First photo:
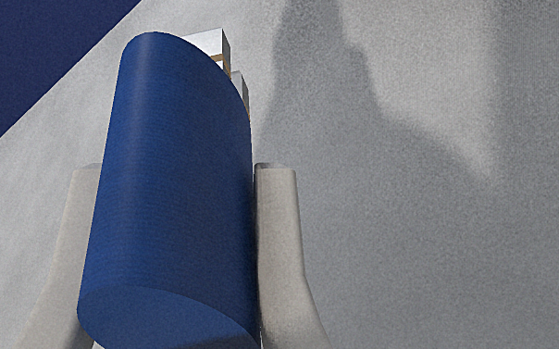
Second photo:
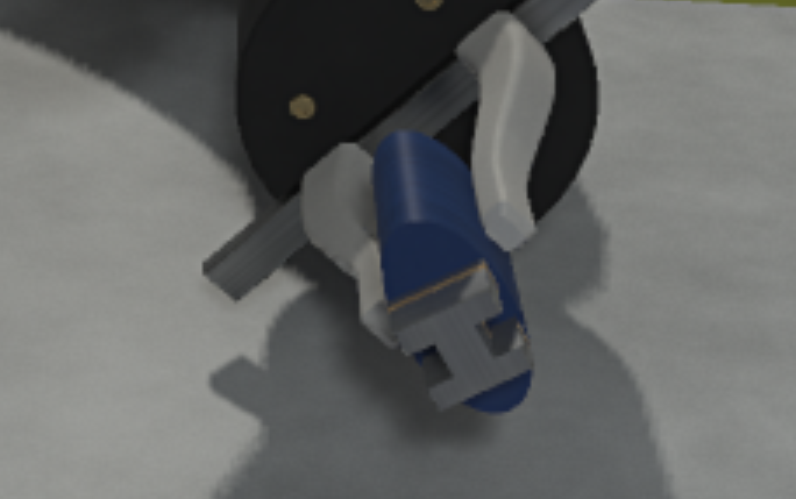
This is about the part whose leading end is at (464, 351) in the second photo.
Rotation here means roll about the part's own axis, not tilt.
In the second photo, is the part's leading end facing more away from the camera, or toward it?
toward
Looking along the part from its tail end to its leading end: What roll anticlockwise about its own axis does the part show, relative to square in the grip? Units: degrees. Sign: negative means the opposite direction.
16
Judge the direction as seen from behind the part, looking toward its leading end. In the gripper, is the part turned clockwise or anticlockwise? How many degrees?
anticlockwise, 16°
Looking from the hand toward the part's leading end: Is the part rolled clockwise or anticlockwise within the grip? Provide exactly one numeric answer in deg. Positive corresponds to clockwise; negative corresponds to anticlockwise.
-16
